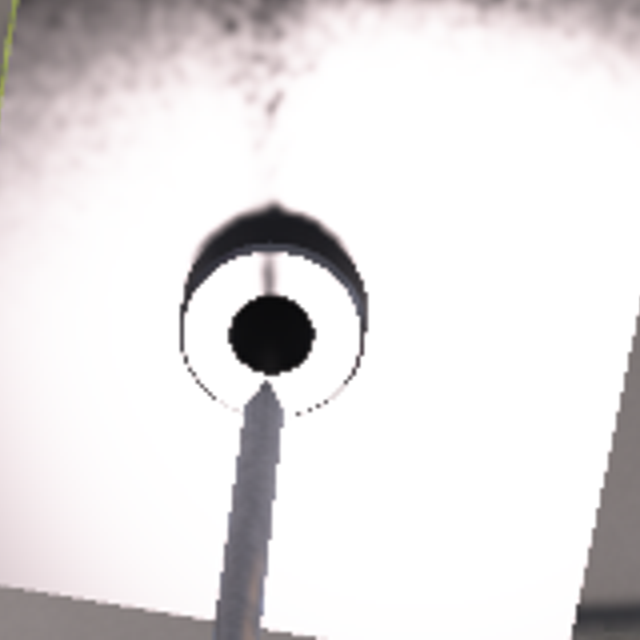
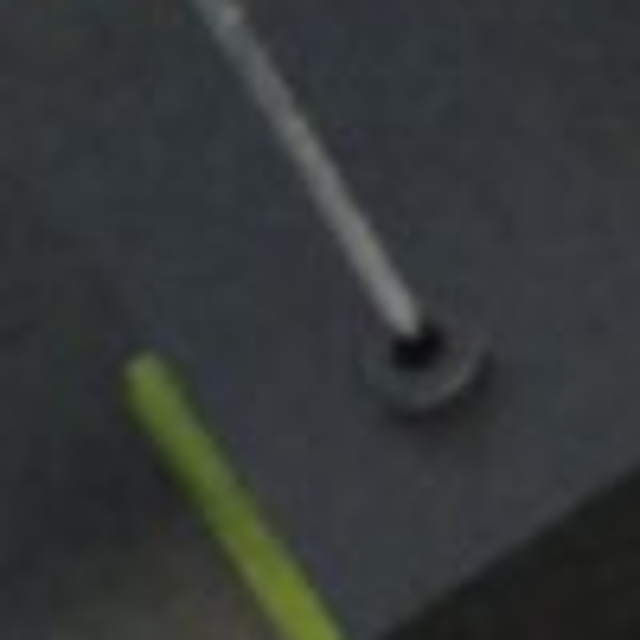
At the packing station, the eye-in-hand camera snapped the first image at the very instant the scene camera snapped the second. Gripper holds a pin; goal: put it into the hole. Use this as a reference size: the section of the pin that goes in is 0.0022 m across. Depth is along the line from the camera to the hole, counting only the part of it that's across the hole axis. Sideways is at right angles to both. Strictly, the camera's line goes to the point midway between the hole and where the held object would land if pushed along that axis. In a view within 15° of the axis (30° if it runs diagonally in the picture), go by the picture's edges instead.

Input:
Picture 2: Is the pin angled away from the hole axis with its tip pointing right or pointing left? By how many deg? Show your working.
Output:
Tip at (414, 336)
30 mm back along its center line: (267, 90)
If it were straight, that would be at (267, 90)
The difference has a component of 0.2 px left
At about 14.12 px/mm, that's 0.2 / 14.12 = 0.0 mm
Its back end leans asin(0.0 / 30) = 0° that way
So: 0°

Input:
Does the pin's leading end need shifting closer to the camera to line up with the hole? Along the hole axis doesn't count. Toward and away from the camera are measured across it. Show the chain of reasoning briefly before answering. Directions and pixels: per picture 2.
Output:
Picture 2: tip at (414, 336), hole at (417, 348)
Picture 1: tip at (267, 381), hole at (271, 335)
Let g be the gap along the axis, d the offset away from picture 2's camera, and s the offset to the right in picture 2
s ≈ 0.2 mm
In picture 2 it looks 0.9 mm out along the axis: 0.69 g + 0.73 d = 0.9
In picture 1 it looks 2.4 mm out along the axis: 0.46 g - 0.88 d + 0.1 s = 2.4
Solving: g = 2.7 mm, d = -1.3 mm
So: no

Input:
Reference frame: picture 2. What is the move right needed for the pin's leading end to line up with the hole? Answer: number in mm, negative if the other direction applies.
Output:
-0.2
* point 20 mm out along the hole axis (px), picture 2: (322, 188)
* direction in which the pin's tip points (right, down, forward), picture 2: [0.24, 0.63, 0.74]
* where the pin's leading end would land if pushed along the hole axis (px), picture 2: (426, 357)
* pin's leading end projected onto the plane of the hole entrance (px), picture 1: (270, 357)
